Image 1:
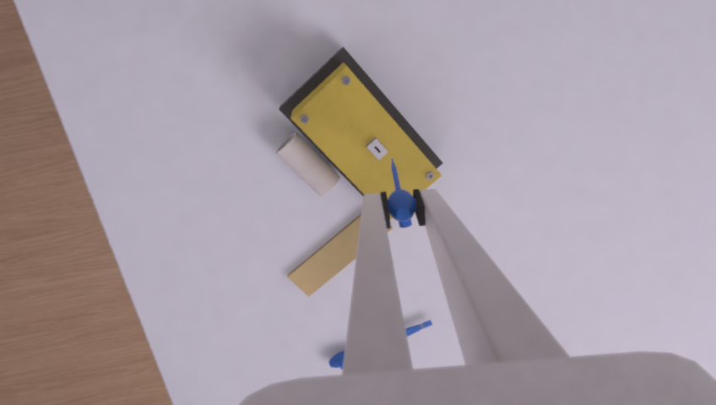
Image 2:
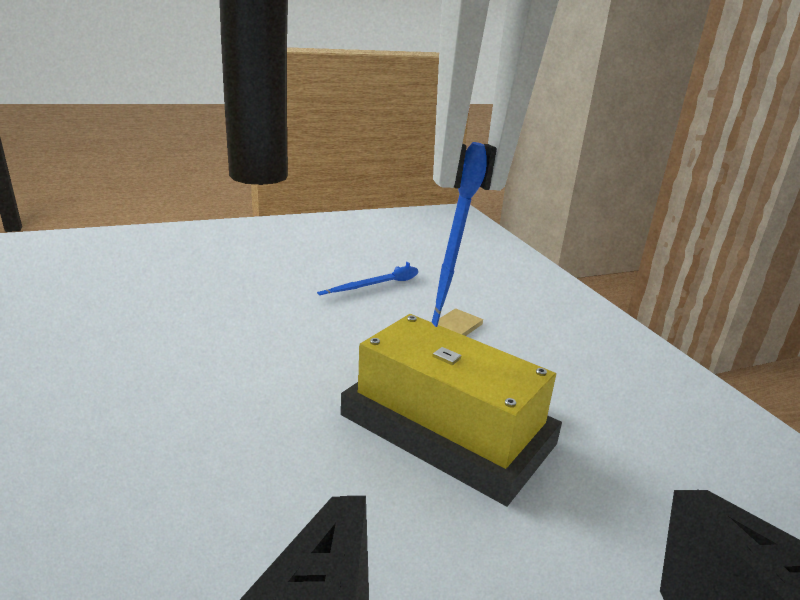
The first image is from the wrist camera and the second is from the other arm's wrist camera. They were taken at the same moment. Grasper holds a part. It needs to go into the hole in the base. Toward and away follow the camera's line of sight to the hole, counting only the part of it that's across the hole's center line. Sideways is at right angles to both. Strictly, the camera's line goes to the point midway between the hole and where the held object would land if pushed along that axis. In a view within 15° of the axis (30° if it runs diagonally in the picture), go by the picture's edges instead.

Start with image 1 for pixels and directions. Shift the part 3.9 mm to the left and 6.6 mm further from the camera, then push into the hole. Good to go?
Not yet. That move goes the wrong way. Tilt the part's tail end 4.7° to the right and 5.1° further from the camera, pivoting on its tip. Roll it 28.7° anticlockwise, as seen from its tail end. Move the part 3.9 mm to the left and 6.6 mm nearer to the camera. Then push it straight in.

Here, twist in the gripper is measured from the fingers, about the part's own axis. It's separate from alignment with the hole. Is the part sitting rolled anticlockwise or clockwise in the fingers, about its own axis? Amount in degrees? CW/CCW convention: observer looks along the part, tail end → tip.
Hard to tell from this view: probably between 10.0° clockwise and 21.0° anticlockwise. I'd look again from closer, or from another side.
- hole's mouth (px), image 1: (377, 149)
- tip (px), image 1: (392, 162)
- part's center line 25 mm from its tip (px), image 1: (395, 173)
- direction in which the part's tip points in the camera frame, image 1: [0.02, -0.30, 0.95]
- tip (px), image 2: (434, 324)
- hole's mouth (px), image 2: (447, 353)
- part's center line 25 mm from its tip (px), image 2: (445, 277)
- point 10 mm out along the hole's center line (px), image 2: (449, 335)
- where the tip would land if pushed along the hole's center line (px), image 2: (431, 350)
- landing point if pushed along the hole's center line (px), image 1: (388, 155)
